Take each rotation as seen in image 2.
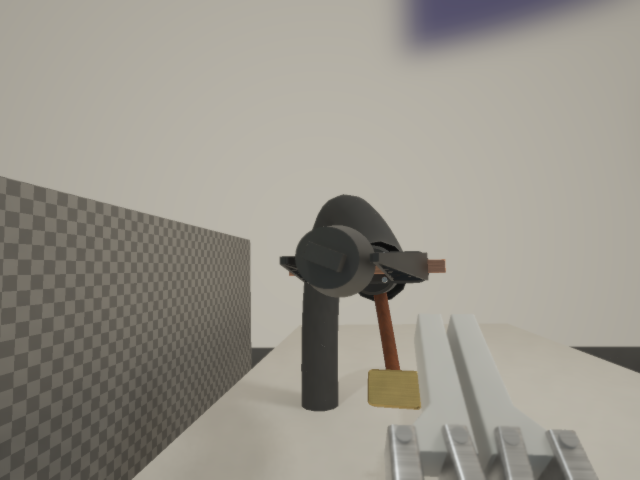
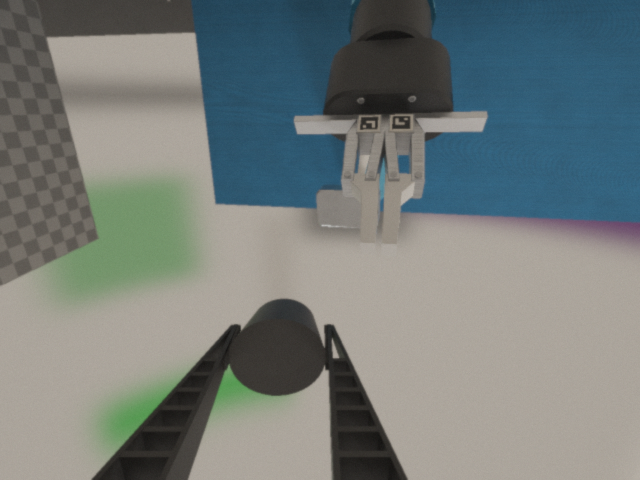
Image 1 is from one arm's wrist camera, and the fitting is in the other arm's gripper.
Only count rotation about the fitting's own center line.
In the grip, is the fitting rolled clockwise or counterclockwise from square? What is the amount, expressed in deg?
Counterclockwise, 21 degrees
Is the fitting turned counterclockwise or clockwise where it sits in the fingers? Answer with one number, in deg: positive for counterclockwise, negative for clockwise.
21
